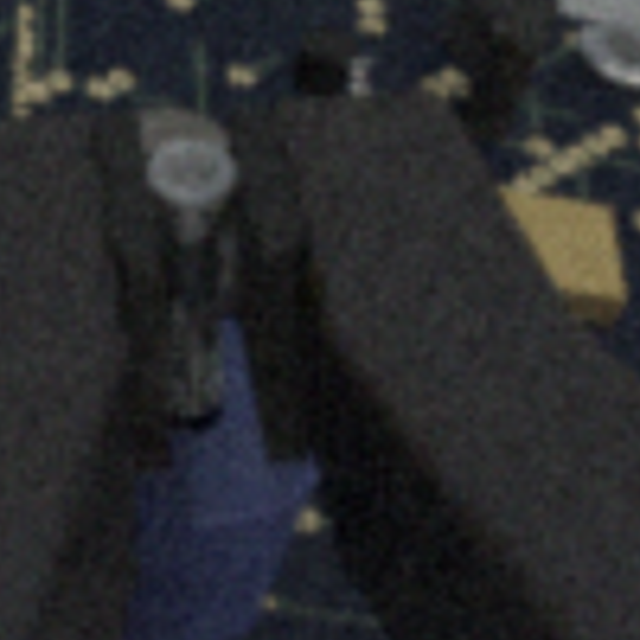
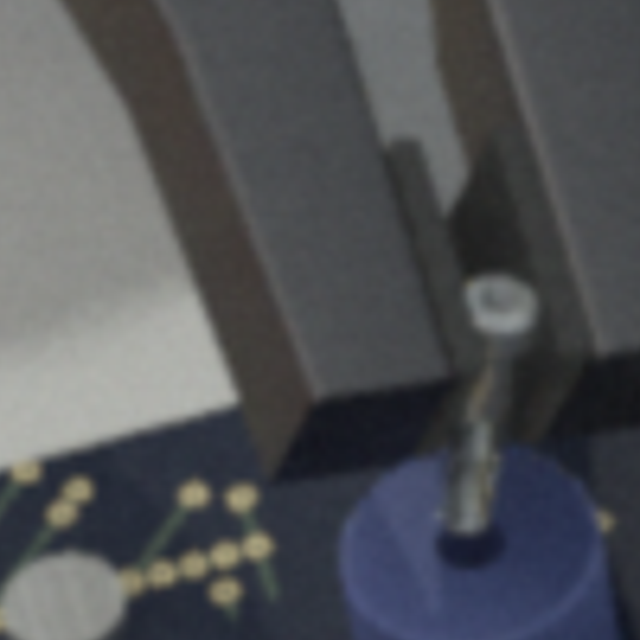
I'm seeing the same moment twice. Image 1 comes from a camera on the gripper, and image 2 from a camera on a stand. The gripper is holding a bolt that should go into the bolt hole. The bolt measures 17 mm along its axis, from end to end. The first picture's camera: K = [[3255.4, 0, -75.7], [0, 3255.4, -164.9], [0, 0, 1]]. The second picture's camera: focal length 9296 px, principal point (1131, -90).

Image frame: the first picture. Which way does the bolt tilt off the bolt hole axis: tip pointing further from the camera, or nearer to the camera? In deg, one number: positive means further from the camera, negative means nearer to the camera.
9
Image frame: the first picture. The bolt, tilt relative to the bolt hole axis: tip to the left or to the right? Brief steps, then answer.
Tip at (193, 393)
10 mm back along its center line: (192, 263)
If it were straight, that would be at (244, 254)
The difference has a component of 45.7 px to the left
At about 20.55 px/mm, that's 45.7 / 20.55 = 2.2 mm
Its tail end leans asin(2.2 / 10) = 13° that way, so its tip points to the right
Answer: right
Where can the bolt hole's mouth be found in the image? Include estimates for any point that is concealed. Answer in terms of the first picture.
(184, 403)
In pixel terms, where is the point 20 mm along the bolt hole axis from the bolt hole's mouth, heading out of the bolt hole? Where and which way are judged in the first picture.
(288, 117)
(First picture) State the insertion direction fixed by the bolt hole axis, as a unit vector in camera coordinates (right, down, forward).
[-0.20, 0.79, 0.58]
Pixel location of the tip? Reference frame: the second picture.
(463, 516)
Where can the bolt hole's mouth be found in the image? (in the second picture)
(470, 542)
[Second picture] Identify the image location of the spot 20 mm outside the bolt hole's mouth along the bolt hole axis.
(434, 323)
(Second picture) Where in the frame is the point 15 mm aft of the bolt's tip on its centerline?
(496, 322)
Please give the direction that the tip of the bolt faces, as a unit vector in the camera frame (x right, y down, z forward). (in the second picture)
[-0.17, 0.78, 0.61]
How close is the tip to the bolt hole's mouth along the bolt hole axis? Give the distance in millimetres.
1.6 mm
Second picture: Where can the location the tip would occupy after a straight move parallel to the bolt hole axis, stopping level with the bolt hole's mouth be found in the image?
(466, 533)
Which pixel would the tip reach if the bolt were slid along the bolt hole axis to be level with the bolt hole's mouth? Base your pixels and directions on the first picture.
(185, 414)
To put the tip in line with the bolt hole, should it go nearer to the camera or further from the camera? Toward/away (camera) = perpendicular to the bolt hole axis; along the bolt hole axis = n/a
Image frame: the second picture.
nearer
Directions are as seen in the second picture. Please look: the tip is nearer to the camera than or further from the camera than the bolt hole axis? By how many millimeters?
further, 0.7 mm
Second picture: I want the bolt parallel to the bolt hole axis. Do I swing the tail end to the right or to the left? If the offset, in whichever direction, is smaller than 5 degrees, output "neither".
left
